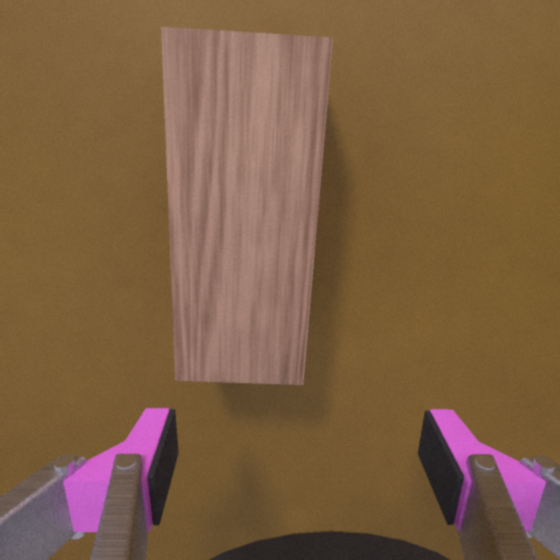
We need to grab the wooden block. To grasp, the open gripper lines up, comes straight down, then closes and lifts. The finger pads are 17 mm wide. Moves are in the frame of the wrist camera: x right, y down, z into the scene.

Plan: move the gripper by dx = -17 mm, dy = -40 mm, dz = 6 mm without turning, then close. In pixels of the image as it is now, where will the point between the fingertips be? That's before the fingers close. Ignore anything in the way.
[245, 301]

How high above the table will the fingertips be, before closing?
54 mm

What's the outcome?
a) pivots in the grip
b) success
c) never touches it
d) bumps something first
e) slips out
c

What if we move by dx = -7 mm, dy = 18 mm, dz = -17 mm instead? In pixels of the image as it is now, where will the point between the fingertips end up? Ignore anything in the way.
[277, 519]

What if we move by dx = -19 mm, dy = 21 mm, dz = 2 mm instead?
[238, 495]

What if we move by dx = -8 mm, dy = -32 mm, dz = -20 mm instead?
[271, 336]

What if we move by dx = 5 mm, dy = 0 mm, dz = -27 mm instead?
[324, 469]

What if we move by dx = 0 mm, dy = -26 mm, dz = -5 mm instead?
[300, 349]

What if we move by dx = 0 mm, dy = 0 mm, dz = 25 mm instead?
[296, 408]

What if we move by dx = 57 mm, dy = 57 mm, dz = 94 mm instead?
[401, 478]
